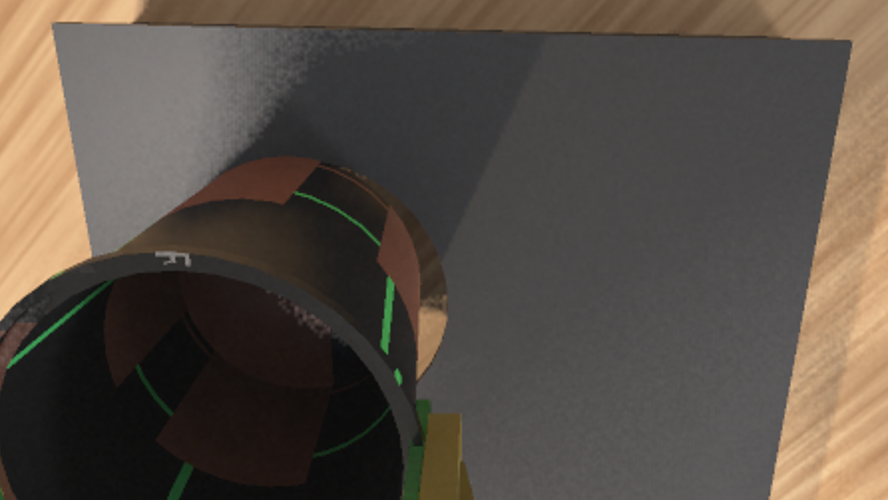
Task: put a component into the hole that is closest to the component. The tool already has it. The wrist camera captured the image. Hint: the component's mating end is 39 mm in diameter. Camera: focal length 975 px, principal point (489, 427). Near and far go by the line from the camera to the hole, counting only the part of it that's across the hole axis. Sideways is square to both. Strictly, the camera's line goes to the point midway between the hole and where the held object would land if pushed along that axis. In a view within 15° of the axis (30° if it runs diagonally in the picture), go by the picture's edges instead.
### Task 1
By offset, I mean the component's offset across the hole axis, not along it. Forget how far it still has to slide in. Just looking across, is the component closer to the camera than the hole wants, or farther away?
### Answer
closer
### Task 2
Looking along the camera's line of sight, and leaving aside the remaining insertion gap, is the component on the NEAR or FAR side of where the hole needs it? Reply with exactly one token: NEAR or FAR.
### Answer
NEAR
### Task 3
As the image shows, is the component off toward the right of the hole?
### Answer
No
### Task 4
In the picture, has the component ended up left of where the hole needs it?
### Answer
Yes
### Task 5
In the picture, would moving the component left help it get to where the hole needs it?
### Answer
No
